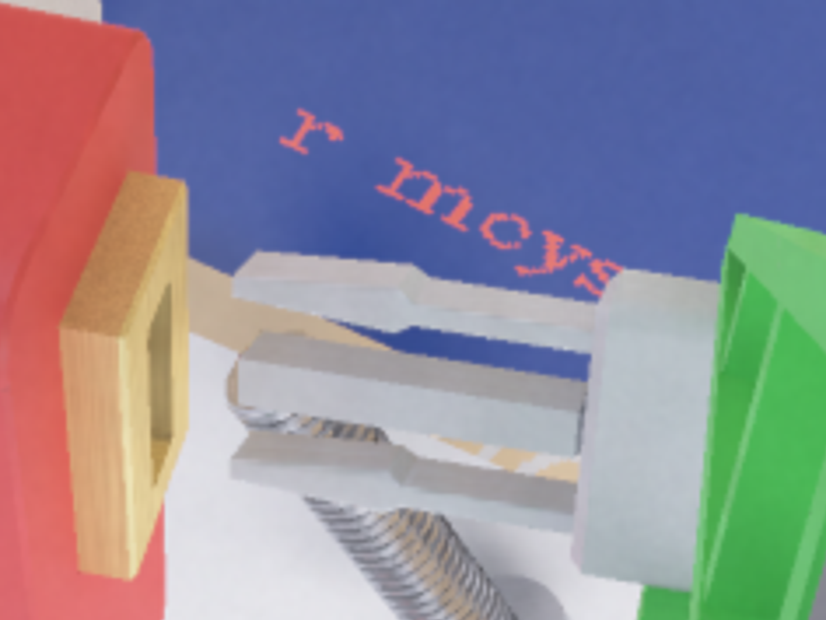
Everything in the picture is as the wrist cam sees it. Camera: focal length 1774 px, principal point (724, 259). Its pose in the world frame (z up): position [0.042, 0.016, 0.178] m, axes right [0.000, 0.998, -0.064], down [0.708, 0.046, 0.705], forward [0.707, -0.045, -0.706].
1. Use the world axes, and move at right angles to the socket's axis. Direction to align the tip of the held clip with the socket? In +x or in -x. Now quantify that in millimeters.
+x, 3.7 mm
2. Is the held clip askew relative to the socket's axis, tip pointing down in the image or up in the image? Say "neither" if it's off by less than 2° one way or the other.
neither
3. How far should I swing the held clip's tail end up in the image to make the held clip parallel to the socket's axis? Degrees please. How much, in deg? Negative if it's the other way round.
-1
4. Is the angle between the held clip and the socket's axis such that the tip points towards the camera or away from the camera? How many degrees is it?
Away, 9°
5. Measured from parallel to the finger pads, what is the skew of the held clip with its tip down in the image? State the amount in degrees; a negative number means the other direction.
6
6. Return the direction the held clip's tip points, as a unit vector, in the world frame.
[-0.07, -0.99, -0.08]
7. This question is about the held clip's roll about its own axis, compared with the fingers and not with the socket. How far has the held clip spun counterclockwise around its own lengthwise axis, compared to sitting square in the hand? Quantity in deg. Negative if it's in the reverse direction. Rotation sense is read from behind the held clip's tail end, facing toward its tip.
4
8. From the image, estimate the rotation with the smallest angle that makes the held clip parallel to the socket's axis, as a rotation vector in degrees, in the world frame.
[-4, 1, -8]
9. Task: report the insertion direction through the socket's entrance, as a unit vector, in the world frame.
[-0.21, -0.98, 0.00]
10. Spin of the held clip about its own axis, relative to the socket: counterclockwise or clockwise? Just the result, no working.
Clockwise
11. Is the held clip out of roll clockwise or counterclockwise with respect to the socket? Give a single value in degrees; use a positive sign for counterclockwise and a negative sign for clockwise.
-23
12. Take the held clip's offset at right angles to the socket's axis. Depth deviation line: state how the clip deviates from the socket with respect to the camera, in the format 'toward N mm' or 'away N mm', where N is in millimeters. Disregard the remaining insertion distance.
toward 2.7 mm
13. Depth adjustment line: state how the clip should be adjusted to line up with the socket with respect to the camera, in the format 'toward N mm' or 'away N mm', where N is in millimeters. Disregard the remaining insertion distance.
away 2.7 mm
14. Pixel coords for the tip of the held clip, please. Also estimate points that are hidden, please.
(243, 366)
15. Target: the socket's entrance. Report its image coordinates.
(161, 388)
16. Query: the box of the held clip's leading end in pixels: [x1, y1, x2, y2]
[228, 249, 258, 481]
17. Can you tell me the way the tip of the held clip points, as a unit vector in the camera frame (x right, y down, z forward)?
[-0.99, -0.15, 0.05]
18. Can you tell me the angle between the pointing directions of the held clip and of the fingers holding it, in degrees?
85°
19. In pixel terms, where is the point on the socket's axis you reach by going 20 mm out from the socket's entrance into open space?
(436, 438)
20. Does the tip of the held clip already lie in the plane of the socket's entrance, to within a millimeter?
No
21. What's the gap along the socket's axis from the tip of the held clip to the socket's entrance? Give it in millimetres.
5.7 mm
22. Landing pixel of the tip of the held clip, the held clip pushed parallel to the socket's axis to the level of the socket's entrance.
(161, 350)
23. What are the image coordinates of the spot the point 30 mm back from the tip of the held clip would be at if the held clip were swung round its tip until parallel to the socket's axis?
(657, 442)
